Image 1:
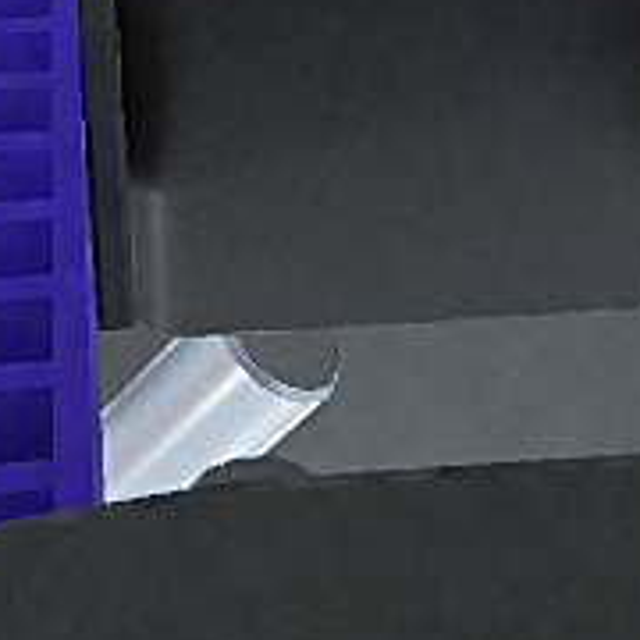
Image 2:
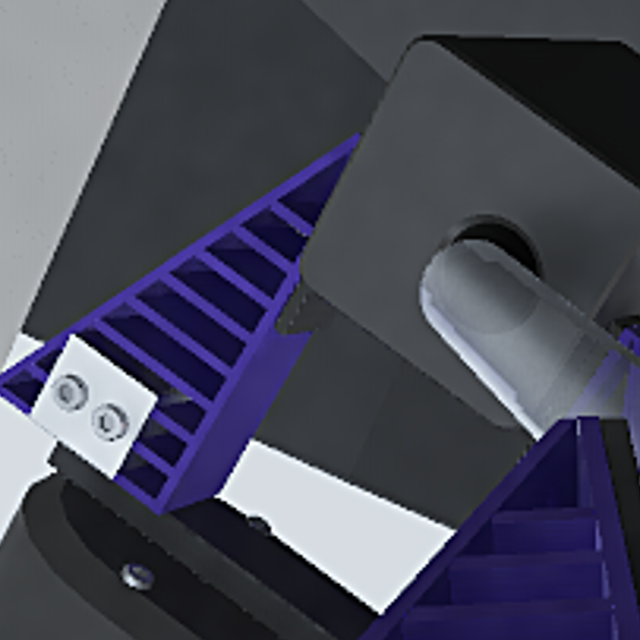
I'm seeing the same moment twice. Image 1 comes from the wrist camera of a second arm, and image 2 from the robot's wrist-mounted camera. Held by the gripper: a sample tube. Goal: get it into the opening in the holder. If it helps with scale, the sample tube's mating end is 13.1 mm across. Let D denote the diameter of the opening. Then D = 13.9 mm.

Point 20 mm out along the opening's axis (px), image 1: (310, 399)
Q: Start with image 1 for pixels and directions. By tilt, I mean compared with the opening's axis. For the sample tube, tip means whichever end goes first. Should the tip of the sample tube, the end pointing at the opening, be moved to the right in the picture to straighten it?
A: No
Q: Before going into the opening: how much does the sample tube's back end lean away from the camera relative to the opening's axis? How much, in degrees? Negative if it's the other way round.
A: +11
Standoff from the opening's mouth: 13.6 mm
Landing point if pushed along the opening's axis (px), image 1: (284, 200)
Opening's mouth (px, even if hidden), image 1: (311, 208)
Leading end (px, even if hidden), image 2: (468, 289)
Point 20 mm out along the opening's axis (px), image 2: (430, 296)
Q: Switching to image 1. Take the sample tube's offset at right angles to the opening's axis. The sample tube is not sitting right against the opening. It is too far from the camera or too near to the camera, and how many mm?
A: Too far from the camera, by 1.1 mm.
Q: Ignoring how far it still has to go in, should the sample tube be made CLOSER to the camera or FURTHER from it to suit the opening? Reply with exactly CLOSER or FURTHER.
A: CLOSER
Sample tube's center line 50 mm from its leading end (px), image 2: (601, 412)
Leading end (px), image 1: (284, 332)
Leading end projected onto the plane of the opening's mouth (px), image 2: (505, 275)
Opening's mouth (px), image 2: (487, 275)
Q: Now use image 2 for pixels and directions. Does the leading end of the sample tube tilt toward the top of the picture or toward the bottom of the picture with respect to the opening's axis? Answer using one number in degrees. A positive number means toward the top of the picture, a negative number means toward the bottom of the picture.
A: +18
